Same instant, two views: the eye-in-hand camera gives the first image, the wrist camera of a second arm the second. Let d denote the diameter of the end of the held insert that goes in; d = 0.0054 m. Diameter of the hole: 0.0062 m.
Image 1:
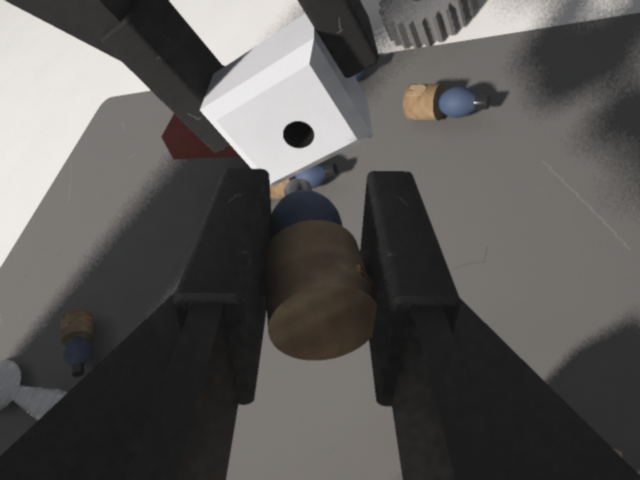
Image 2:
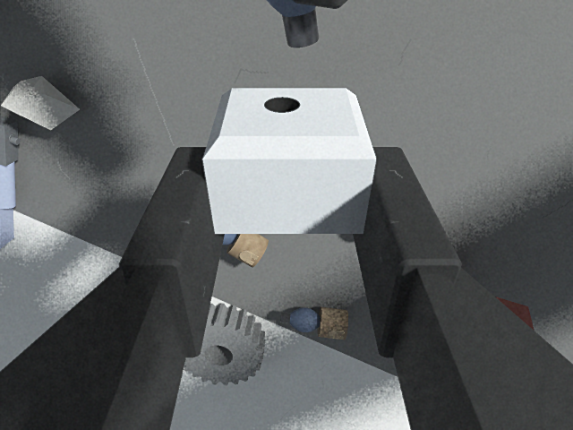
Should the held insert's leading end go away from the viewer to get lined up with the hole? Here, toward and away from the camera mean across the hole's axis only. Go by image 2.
No
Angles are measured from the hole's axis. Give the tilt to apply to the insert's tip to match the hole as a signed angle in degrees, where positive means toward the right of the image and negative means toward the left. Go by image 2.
-10.8°
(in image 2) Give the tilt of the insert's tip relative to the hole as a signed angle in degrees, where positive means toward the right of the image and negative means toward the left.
+10.8°
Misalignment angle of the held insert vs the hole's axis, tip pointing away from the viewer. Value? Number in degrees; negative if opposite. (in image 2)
1.6
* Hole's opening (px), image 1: (298, 135)
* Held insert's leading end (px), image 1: (297, 189)
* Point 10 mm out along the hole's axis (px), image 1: (296, 165)
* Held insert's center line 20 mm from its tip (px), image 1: (311, 257)
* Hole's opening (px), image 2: (282, 104)
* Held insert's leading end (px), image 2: (303, 41)
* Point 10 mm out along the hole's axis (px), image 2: (281, 43)
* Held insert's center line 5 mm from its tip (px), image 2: (298, 9)
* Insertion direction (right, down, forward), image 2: [0.00, 0.76, 0.65]
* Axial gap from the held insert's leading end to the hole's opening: 8.5 mm
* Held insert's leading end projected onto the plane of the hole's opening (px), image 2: (301, 90)
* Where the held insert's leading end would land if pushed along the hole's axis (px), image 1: (299, 163)
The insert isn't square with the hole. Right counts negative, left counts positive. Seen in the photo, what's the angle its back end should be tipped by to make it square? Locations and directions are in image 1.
7.8°
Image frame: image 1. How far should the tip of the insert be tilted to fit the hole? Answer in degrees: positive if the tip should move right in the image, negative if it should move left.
+7.8°
